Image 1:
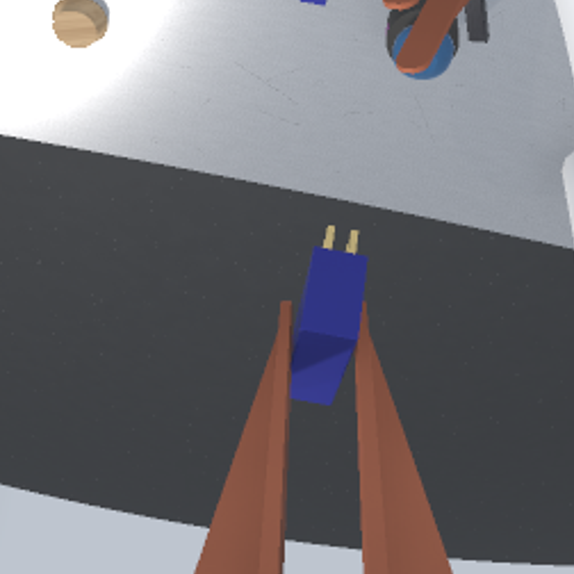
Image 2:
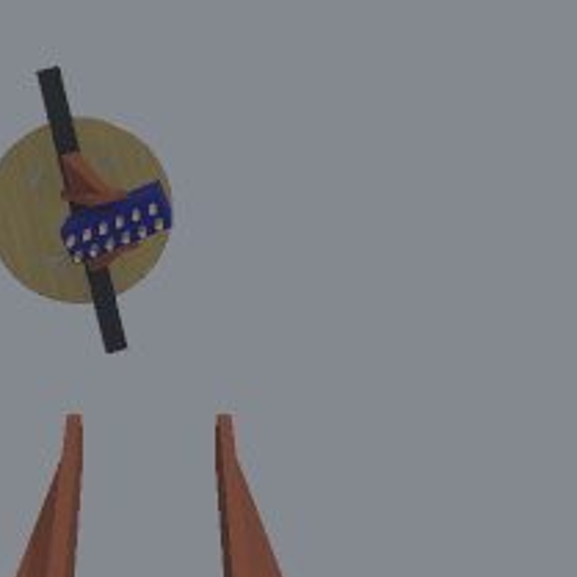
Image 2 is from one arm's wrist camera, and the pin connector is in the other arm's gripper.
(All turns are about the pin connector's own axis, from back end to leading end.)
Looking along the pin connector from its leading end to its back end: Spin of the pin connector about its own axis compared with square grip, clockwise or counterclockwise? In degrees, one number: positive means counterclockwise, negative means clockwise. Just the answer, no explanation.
9
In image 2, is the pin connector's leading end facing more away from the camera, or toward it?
toward
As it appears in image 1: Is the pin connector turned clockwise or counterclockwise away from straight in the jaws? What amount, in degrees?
clockwise, 9°
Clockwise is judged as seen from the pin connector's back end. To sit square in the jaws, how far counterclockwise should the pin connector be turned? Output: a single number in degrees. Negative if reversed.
9
